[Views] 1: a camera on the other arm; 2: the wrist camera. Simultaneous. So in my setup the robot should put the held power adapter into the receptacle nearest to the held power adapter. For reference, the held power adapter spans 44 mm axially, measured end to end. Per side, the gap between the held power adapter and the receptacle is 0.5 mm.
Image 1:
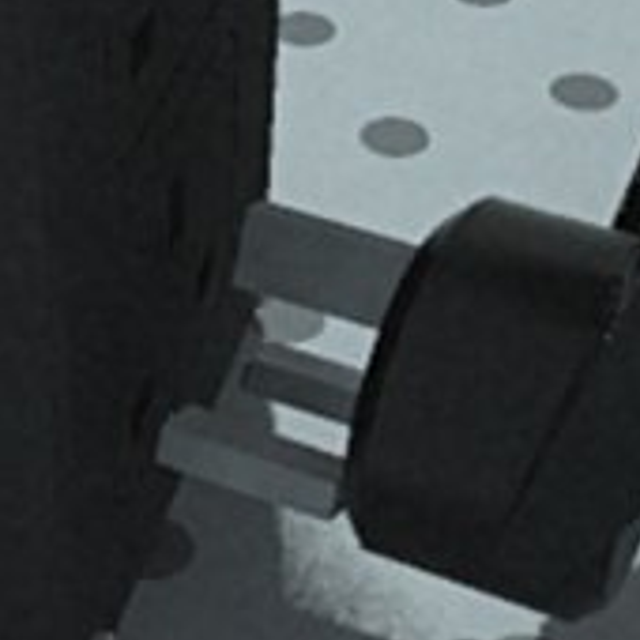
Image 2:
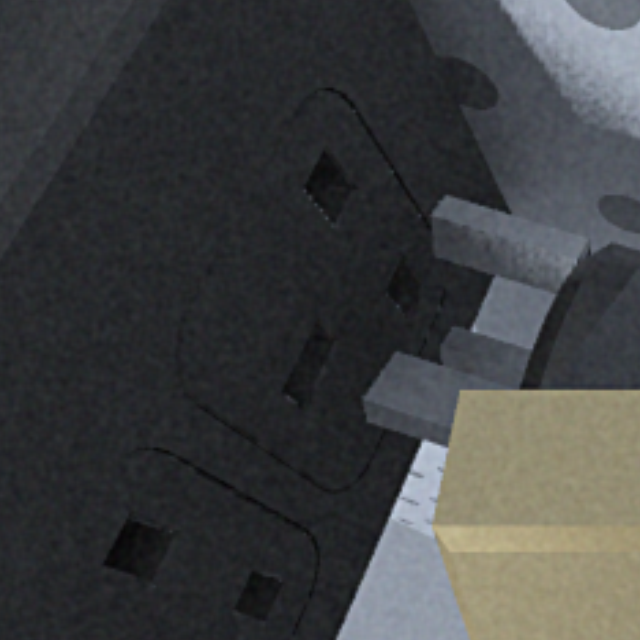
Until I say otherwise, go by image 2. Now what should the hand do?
Swing the held power adapter's back end 3° up in the image and 8° towards the camera, pivoting on its leading end. Roll it 20° counterclockwise, as seen from its back end. Shift the held power adapter 1.7 mm up in the image and 4.7 mm towards the camera. Then guide it straight in.
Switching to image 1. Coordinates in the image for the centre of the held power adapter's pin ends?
[229, 311]
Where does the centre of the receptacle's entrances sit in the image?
[177, 267]
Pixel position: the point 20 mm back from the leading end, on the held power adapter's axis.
[417, 370]
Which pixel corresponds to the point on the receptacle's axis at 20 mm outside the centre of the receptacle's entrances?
[367, 305]
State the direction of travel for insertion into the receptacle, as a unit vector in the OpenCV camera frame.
[-0.95, -0.21, 0.24]
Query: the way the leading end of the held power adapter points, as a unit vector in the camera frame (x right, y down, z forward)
[-0.88, -0.31, 0.35]
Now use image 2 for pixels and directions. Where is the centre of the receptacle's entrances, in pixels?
[339, 309]
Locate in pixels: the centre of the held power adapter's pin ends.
[407, 341]
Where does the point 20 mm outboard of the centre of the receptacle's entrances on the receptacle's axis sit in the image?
[491, 348]
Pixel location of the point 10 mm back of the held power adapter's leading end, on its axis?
[484, 366]
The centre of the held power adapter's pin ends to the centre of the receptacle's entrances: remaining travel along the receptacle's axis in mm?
7.0 mm
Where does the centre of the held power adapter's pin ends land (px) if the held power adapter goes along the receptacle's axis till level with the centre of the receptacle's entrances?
[357, 328]
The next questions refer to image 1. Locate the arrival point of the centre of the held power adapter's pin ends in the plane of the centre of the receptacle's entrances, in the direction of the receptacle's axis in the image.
[162, 297]
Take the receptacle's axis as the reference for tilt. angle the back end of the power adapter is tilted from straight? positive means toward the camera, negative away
+7°
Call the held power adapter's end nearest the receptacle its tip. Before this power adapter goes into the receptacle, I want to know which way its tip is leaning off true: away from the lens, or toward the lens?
Away from the lens
